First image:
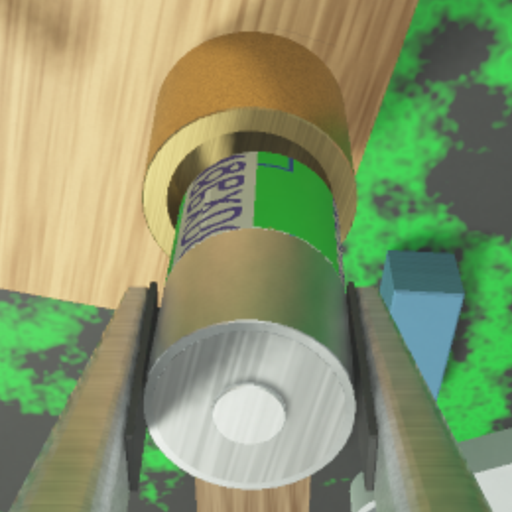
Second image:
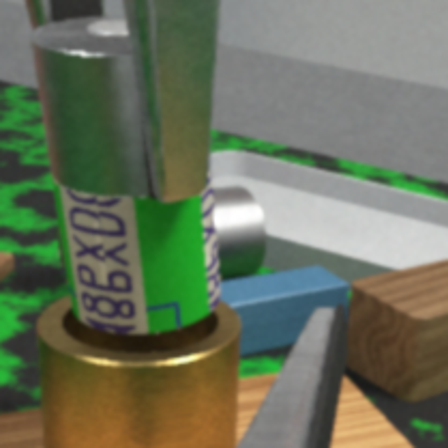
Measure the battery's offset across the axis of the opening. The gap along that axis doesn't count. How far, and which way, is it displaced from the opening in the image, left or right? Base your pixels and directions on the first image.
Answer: 2 mm right
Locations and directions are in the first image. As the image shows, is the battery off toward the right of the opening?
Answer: Yes
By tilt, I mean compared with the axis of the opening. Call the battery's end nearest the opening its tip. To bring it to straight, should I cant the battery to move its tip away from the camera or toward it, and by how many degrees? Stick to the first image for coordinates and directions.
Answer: Tip toward the camera, 7°
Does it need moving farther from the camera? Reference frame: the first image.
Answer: No.
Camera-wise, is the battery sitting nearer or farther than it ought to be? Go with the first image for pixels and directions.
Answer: farther
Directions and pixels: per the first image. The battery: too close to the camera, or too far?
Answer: Too far
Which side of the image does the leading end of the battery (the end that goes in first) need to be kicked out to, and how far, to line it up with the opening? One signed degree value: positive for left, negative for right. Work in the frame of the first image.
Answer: 2°
